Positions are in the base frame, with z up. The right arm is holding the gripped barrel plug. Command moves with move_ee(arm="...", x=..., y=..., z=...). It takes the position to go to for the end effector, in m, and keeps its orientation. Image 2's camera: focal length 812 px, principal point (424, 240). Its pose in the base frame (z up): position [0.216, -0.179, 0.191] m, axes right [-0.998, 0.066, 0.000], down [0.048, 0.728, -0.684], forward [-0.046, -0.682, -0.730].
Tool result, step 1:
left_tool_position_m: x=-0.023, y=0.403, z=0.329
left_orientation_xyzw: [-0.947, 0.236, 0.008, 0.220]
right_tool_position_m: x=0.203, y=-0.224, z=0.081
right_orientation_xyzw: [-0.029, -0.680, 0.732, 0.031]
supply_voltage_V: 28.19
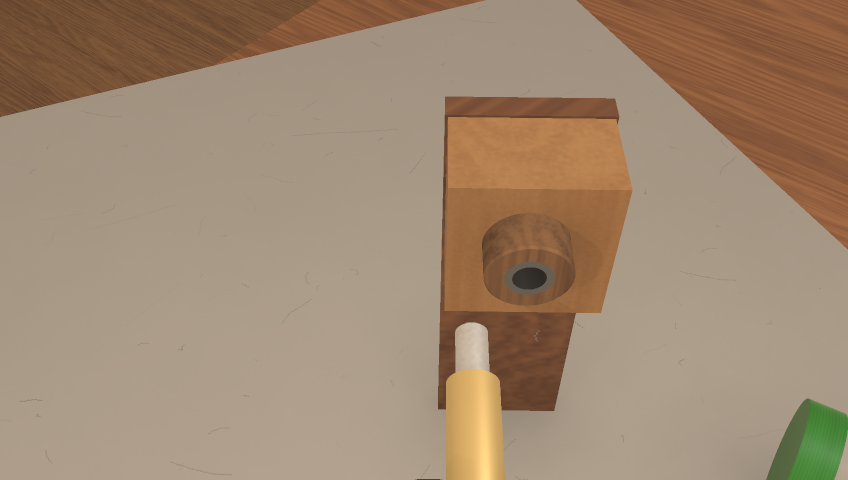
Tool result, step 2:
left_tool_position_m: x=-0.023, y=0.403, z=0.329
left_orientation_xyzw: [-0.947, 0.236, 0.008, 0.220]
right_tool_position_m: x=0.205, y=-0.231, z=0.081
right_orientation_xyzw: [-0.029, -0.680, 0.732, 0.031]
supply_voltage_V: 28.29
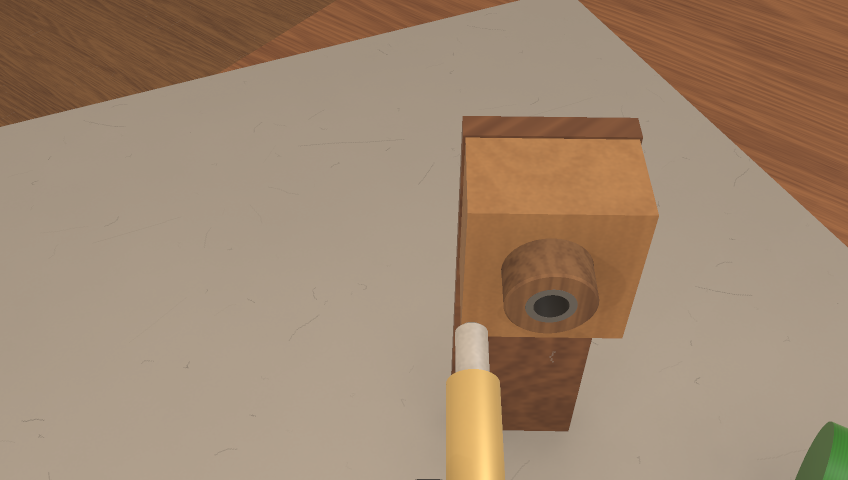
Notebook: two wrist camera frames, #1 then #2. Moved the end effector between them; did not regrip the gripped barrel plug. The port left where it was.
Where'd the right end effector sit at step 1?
x=0.203, y=-0.224, z=0.081
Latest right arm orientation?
[-0.029, -0.680, 0.732, 0.031]
